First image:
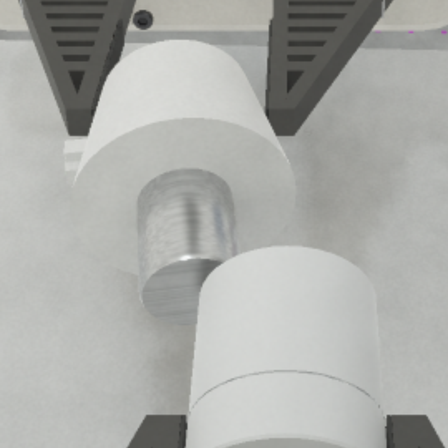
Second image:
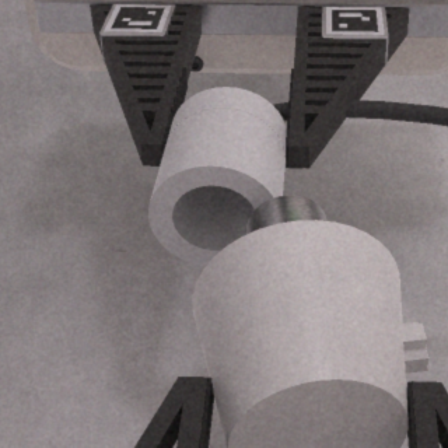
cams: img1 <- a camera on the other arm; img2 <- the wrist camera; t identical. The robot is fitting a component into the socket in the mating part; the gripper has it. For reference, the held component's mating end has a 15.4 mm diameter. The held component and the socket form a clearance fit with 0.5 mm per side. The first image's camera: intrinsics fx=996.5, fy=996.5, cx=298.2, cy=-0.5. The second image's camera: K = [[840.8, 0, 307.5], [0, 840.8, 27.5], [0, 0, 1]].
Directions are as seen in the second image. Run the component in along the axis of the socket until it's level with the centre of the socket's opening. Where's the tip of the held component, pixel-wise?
[286, 218]
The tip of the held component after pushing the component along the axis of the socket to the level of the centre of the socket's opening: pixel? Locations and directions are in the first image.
[191, 301]
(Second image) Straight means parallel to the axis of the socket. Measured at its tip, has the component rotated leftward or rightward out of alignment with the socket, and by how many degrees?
Leftward, 9°
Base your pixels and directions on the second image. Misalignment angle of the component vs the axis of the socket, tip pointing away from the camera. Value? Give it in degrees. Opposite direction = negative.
-1
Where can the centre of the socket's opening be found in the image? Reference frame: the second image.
[214, 219]
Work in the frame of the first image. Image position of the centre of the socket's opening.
[287, 303]
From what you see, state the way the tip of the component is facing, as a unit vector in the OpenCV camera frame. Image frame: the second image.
[-0.13, -0.51, 0.85]
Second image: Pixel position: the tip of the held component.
[286, 224]
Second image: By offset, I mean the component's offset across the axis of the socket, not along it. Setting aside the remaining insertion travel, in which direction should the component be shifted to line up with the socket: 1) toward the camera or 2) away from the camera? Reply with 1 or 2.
2
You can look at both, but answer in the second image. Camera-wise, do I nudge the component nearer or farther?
farther
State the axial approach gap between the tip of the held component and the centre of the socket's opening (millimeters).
1.5 mm
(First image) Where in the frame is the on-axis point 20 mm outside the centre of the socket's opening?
[288, 197]
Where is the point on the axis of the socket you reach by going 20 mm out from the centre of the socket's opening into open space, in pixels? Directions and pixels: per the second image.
[200, 298]
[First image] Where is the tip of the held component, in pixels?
[192, 292]
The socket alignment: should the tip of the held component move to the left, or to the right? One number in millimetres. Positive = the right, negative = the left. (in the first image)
+13.9
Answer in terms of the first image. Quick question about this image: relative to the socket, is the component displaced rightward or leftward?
It's displaced leftward.
